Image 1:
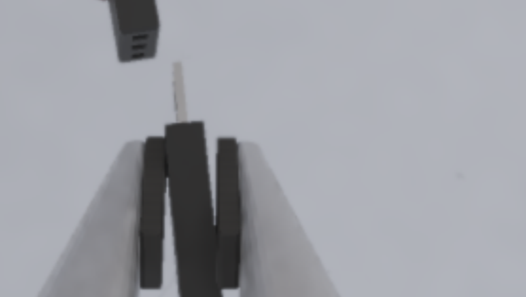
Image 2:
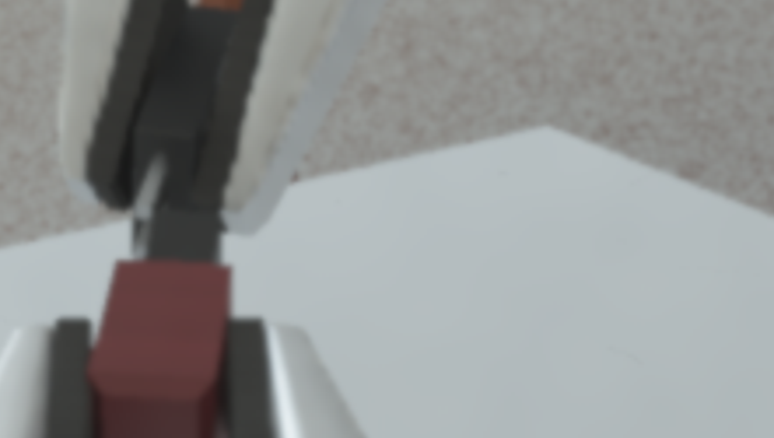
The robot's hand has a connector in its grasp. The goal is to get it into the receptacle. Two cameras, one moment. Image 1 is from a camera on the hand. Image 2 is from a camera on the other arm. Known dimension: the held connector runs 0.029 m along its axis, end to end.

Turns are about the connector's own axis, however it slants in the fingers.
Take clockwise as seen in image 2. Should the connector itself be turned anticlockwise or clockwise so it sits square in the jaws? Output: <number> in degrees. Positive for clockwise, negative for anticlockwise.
+1

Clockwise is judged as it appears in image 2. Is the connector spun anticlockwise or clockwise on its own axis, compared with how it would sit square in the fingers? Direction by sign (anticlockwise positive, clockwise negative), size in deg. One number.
+1
